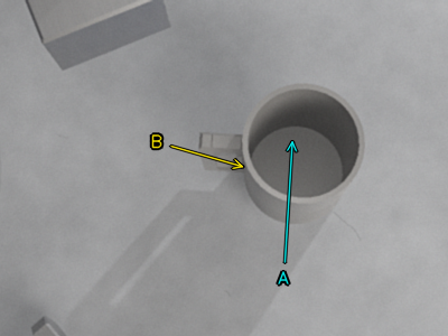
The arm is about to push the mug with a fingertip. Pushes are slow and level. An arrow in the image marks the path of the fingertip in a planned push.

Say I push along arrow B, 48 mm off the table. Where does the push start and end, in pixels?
From (170, 146) to (242, 166)

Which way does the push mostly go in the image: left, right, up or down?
right

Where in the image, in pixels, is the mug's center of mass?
(289, 160)

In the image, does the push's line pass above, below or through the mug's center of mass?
Below it

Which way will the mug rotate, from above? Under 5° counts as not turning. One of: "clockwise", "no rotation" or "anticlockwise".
anticlockwise
